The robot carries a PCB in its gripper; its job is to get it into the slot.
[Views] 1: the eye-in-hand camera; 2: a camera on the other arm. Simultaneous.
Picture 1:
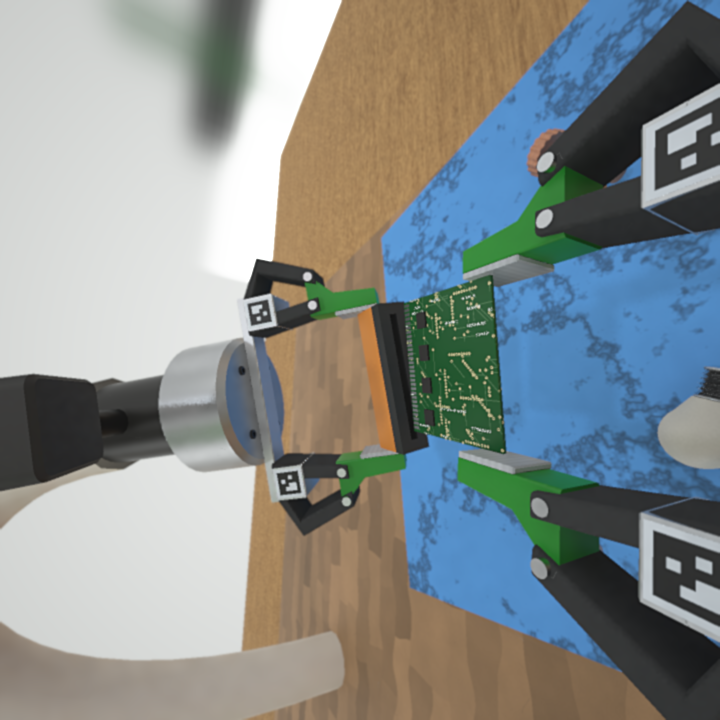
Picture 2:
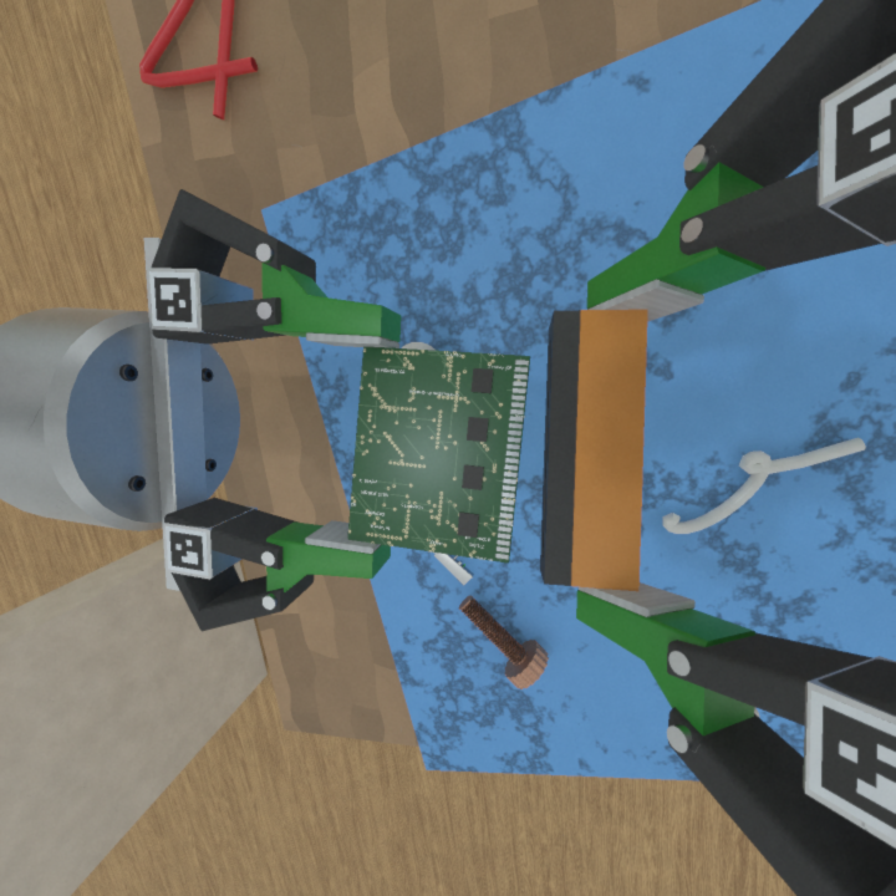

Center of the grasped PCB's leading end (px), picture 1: [410, 367]
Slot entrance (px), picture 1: [403, 376]
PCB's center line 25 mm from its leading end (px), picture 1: [446, 366]
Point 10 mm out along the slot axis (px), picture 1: [415, 375]
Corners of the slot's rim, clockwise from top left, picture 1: [389, 314], [396, 313], [417, 438], [411, 440]
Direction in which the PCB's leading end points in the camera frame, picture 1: [-0.45, 0.01, 0.89]
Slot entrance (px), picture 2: [546, 447]
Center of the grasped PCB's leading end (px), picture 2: [519, 460]
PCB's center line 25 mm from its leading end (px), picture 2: [435, 452]
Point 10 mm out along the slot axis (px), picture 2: [511, 446]
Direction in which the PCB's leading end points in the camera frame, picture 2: [0.98, 0.10, -0.18]
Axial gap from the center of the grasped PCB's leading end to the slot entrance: 7.4 mm
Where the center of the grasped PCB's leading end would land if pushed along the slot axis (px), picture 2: [546, 461]
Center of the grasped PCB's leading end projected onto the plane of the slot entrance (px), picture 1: [402, 368]

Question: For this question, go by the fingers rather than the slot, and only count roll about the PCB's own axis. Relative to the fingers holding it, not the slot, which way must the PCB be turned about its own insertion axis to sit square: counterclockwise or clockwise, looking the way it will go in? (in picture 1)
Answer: Clockwise

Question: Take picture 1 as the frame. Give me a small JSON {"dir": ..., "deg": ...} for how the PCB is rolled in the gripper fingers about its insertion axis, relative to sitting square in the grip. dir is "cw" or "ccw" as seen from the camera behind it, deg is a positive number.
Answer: {"dir": "ccw", "deg": 7.9}

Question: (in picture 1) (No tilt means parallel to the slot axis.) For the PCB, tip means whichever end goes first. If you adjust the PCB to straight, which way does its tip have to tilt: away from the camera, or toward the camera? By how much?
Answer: Away from the camera, 2.4 degrees

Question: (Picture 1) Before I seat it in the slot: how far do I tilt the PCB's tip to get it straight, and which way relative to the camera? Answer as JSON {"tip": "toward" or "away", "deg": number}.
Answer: {"tip": "away", "deg": 2.4}

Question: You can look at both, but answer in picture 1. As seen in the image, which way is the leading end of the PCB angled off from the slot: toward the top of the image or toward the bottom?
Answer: top

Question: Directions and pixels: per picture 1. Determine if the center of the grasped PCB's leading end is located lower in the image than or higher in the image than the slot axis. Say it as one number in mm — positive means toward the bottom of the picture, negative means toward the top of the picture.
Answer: -4.0

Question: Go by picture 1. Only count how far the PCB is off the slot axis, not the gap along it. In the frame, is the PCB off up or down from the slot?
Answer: up

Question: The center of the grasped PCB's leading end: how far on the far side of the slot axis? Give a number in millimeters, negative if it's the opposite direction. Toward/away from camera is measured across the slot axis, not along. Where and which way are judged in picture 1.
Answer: -0.4

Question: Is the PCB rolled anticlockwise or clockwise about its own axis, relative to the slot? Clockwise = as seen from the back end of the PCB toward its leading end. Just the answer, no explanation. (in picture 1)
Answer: Clockwise
